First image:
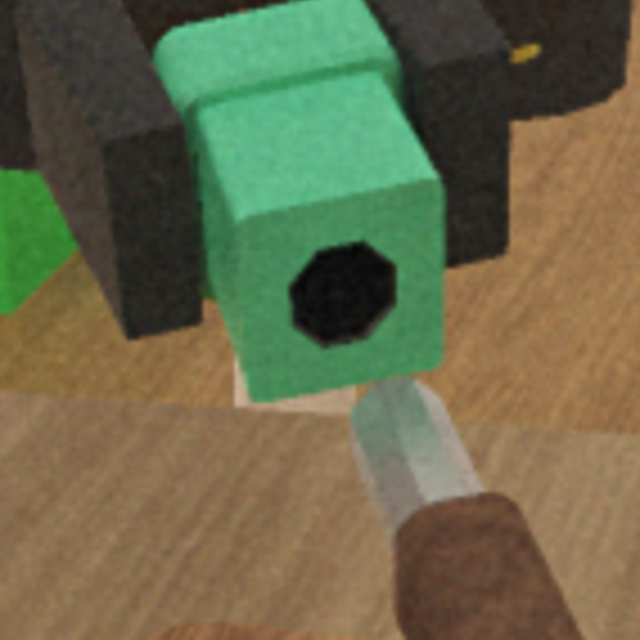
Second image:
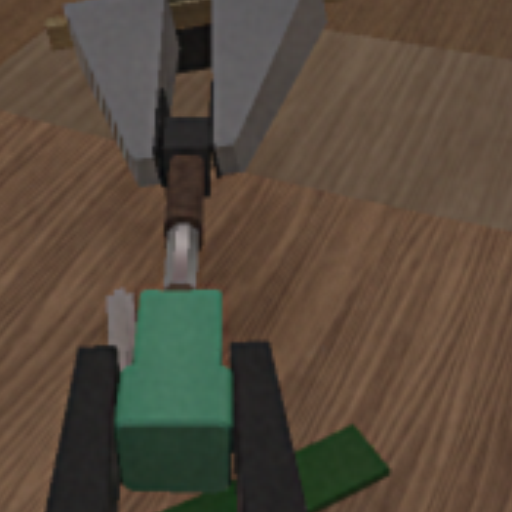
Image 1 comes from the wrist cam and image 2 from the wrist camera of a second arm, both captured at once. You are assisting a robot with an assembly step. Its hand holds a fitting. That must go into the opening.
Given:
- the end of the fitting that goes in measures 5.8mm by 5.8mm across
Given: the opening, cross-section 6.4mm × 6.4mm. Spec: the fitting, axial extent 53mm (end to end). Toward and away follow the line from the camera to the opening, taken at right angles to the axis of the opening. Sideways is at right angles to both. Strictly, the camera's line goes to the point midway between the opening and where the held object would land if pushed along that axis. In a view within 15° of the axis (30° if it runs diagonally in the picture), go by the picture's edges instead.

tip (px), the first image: [392, 419]
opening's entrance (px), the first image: [342, 295]
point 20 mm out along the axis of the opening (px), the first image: [409, 446]
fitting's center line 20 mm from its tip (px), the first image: [468, 592]
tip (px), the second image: [180, 293]
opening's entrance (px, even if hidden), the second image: [182, 320]
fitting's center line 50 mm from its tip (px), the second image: [188, 150]
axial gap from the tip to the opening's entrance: 11 mm
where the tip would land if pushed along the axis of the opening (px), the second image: [177, 335]
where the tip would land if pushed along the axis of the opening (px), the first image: [357, 338]
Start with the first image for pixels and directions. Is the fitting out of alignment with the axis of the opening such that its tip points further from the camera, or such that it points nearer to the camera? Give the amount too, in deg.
0 degrees
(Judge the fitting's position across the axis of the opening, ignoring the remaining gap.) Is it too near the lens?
No
